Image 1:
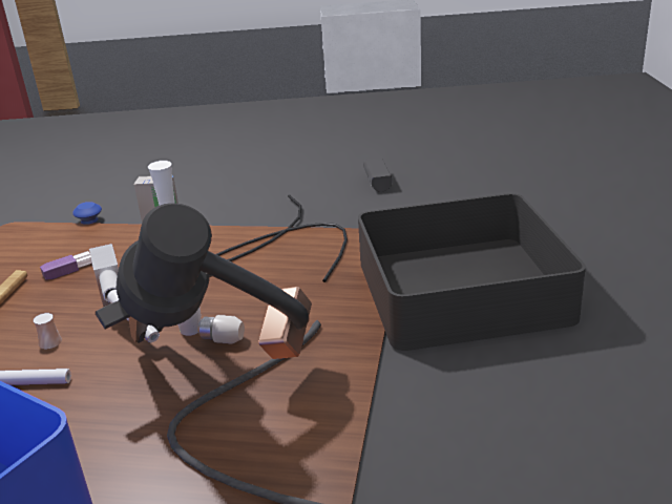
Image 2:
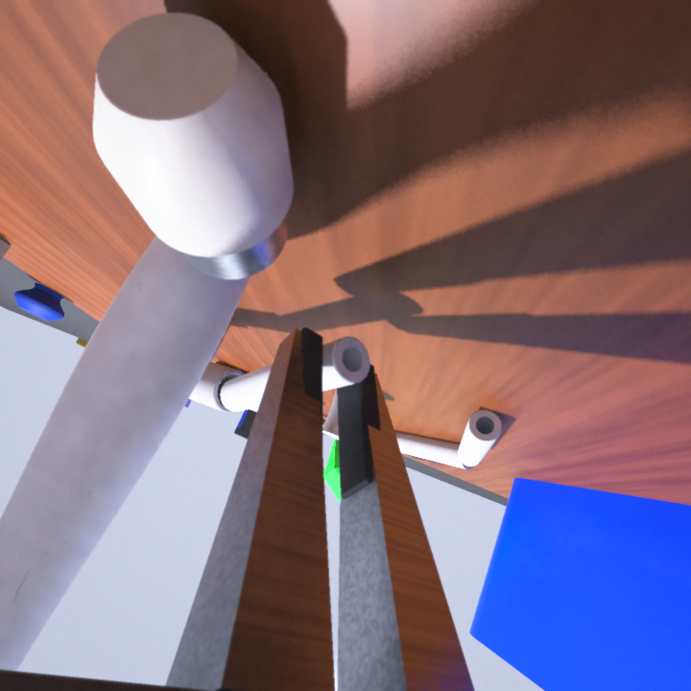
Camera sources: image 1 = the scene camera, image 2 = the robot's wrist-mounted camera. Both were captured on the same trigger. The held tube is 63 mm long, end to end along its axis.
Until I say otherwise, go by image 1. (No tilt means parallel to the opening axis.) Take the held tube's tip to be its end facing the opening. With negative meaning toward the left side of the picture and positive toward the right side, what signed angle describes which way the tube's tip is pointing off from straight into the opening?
-20°

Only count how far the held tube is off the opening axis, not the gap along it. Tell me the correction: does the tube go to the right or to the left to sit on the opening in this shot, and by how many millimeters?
To the left, 0.7 millimeters

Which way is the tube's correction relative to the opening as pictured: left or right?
Left

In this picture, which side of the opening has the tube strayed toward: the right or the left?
It has strayed toward the right.

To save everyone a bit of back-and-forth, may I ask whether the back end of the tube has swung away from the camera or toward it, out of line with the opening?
Away

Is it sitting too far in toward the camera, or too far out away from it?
Too far in toward the camera

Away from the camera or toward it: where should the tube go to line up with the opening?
Away from it

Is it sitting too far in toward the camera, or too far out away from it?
Too far in toward the camera
